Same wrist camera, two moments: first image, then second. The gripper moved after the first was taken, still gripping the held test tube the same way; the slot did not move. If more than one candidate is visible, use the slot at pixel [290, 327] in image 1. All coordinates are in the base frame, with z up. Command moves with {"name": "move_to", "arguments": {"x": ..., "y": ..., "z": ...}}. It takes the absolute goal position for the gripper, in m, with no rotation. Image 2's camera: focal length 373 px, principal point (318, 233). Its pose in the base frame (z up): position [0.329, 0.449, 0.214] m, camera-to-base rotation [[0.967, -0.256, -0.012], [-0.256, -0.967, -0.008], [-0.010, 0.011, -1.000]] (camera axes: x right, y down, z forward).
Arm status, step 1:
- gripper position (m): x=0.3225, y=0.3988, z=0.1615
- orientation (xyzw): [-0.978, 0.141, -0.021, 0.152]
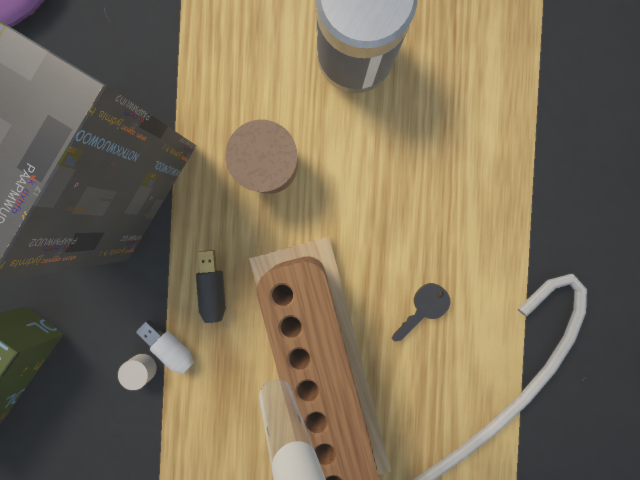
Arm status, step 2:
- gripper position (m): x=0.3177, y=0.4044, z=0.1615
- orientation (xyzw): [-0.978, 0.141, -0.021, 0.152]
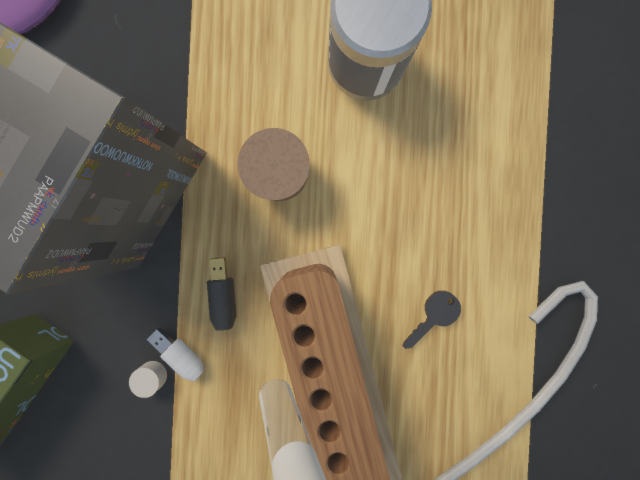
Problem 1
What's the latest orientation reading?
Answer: [-0.978, 0.141, -0.021, 0.152]
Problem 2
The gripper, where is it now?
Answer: x=0.3177, y=0.4044, z=0.1615
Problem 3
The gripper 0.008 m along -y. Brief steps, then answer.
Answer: Now at x=0.3177, y=0.4044, z=0.1615
Move by x=0.0000, y=-0.0080, z=0.0000
x: 0.3177 + 0.0000 = 0.3177
y: 0.4044 - 0.0080 = 0.3964
z: 0.1615 + 0.0000 = 0.1615
Answer: {"name": "move_to", "arguments": {"x": 0.3177, "y": 0.3964, "z": 0.1615}}
